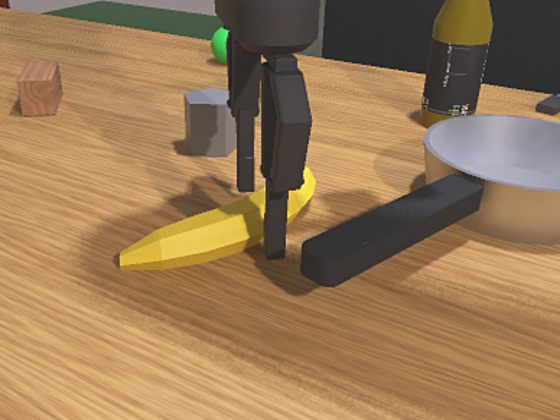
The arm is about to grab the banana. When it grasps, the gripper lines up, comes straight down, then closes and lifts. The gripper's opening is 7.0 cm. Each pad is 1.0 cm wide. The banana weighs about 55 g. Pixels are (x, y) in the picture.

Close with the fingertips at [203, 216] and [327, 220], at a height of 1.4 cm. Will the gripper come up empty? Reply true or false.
true
